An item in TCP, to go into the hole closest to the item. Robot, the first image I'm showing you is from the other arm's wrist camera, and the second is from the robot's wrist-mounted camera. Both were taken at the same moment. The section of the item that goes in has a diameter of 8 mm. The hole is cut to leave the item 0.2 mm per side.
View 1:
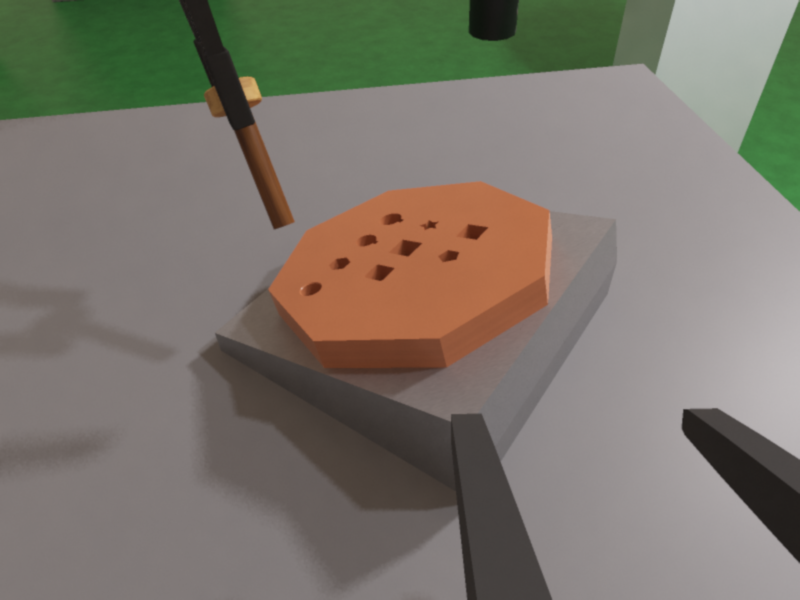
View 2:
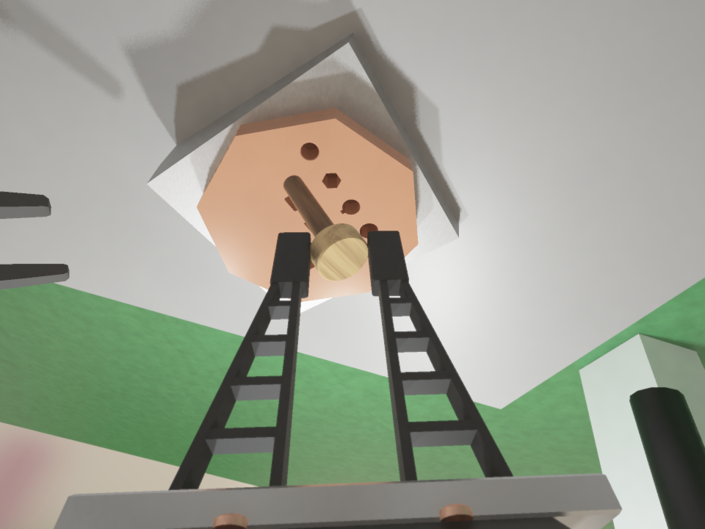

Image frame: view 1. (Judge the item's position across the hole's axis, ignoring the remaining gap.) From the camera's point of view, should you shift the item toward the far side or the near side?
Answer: The far side
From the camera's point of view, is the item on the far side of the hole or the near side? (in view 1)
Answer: The near side
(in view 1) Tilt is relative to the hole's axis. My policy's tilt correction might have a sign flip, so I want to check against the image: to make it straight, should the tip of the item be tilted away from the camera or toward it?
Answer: The tip should be tilted away from the camera.
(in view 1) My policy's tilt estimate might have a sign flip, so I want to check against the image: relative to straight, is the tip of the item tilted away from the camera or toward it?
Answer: The tip is tilted toward the camera.
